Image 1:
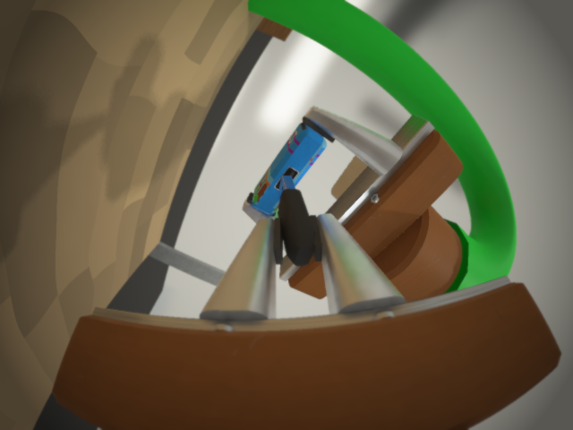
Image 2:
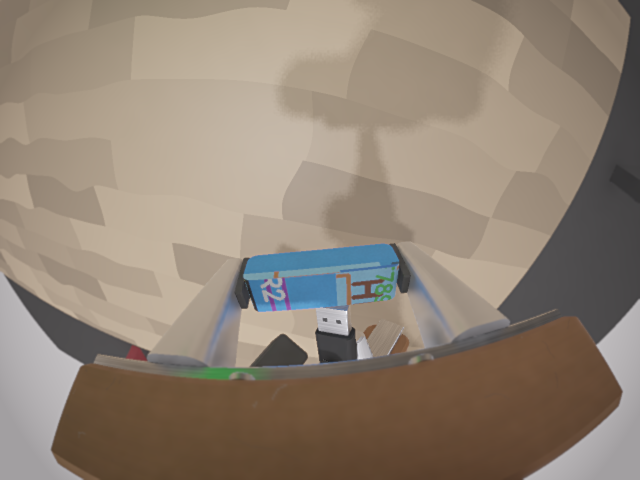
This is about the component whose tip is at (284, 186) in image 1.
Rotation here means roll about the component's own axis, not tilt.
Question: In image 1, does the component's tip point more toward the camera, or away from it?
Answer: Away
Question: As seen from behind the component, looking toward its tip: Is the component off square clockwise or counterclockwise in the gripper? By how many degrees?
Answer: Clockwise, 15°
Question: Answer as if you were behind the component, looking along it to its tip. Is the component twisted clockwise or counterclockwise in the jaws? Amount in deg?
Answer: Clockwise, 15°
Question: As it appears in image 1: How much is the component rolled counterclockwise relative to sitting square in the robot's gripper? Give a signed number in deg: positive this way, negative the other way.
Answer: -15
